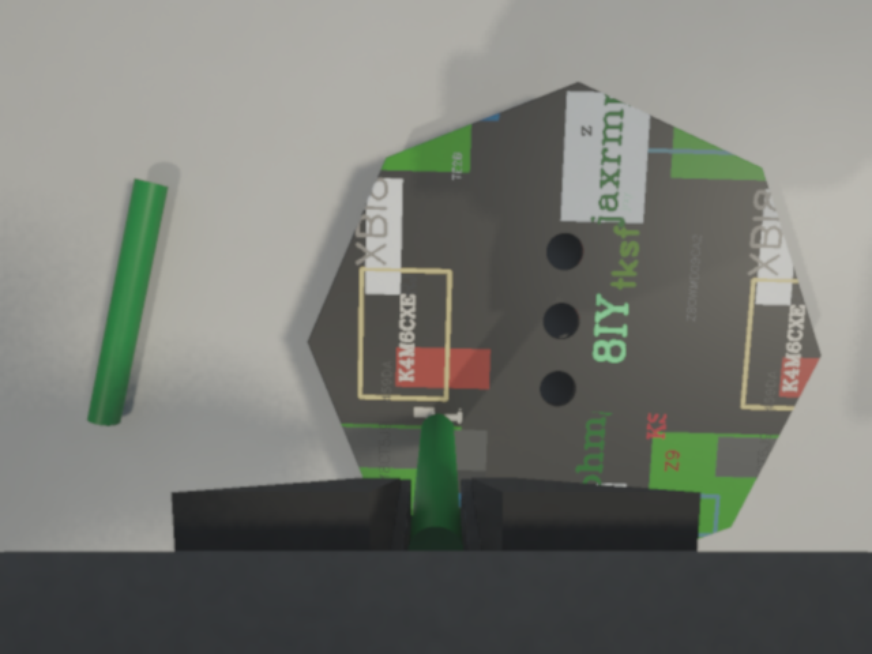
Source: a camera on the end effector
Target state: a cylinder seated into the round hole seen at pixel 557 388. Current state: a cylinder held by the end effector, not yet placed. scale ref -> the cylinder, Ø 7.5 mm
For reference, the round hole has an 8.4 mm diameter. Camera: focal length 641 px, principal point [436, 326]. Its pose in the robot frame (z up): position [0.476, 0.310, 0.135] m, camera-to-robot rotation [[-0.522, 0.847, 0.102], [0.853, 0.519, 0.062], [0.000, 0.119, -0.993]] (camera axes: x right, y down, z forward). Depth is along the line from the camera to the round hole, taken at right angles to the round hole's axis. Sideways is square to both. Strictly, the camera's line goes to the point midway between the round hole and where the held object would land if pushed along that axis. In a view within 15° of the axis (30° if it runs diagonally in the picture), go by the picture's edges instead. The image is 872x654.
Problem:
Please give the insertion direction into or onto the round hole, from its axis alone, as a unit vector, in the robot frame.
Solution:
[0.00, 0.00, -1.00]
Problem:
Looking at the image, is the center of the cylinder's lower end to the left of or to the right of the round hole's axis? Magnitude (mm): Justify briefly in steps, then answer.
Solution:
Leading end at [437, 429], round hole at [557, 388]
Gap along the axis ≈ 2.1 mm
Pushed straight in, it lands at [437, 427]
Its miss has a component of 126.2 px left
Scale that way ≈ 4.37 px/mm
Offset = 126.2 / 4.37 = 28.9 mm
Final answer: 28.9 mm left
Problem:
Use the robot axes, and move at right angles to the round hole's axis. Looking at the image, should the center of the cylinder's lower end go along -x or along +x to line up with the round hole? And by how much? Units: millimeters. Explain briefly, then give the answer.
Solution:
Move right ≈ 28.8 mm, along [-0.80, 0.60, 0.00]
Move to the far side ≈ 1.6 mm, along [0.60, 0.80, 0.00]
x: 28.8 × -0.8 + 1.6 × 0.6 = -22.1 mm
Final answer: 22.1 mm -x
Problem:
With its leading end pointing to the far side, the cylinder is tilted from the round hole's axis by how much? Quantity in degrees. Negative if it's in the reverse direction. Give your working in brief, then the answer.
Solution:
Leading end at [437, 429]
50 mm back along its center line: [436, 524]
If it were straight, that would be at [438, 523]
The difference has a component of 0.4 px to the far side
At about 6.46 px/mm, that's 0.4 / 6.46 = 0.1 mm
Its rear end leans asin(0.1 / 50) = 0° that way
Final answer: 0
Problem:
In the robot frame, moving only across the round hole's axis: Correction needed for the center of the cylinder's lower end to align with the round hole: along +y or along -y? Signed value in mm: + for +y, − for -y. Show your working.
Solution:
Move right ≈ 28.8 mm, along [-0.80, 0.60, 0.00]
Move to the far side ≈ 1.6 mm, along [0.60, 0.80, 0.00]
y: 28.8 × 0.6 + 1.6 × 0.8 = 18.6 mm
Final answer: 18.6
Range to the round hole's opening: 14.9 cm
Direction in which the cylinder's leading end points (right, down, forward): [0.01, -0.12, 0.99]
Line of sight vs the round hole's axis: 16°
